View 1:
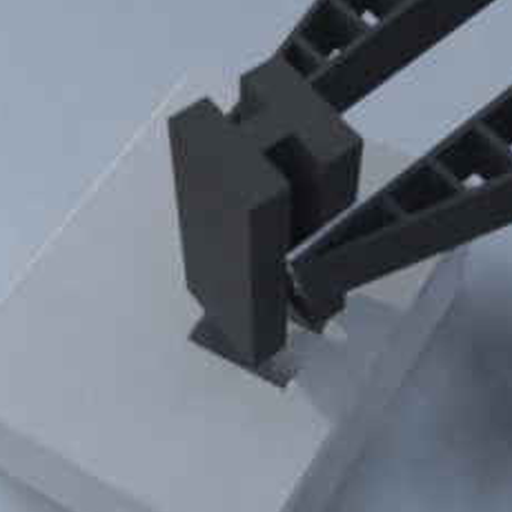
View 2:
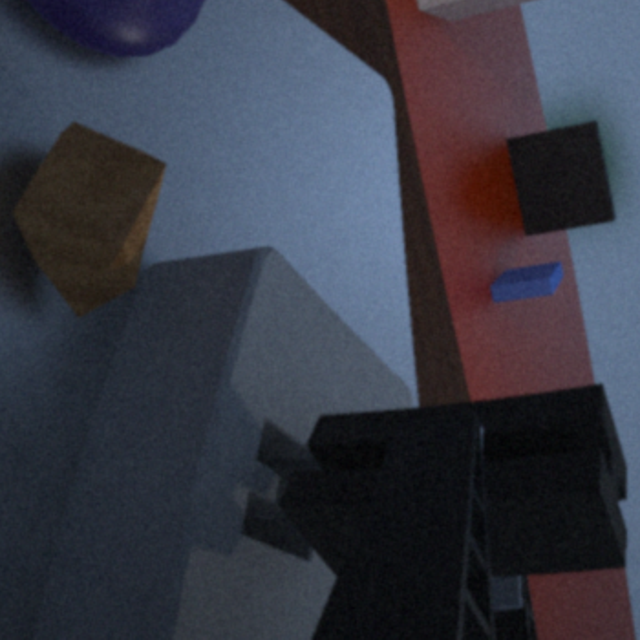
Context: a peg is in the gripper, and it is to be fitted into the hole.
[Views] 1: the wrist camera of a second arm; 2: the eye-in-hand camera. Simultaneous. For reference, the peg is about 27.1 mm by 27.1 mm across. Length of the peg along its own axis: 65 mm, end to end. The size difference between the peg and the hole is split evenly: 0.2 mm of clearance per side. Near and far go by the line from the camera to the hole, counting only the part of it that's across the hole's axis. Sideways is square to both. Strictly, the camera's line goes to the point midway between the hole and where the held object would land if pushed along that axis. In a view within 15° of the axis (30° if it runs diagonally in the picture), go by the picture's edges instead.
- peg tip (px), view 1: [265, 298]
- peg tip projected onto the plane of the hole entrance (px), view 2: [287, 493]
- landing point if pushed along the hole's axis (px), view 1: [264, 322]
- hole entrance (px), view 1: [264, 321]
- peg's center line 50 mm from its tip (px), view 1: [264, 175]
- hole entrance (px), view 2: [288, 494]
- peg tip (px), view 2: [326, 496]
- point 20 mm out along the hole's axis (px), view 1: [264, 277]
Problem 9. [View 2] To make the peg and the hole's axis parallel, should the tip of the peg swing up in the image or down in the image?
up
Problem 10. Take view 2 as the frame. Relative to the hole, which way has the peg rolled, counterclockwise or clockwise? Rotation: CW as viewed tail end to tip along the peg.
clockwise
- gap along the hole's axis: 10.8 mm
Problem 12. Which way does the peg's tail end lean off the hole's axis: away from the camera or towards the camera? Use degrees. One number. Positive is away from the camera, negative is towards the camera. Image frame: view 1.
-2
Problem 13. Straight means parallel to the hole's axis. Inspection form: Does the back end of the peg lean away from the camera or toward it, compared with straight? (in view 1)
The back end leans 2° toward the camera.
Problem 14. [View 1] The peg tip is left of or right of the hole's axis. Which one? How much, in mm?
right, 0.1 mm
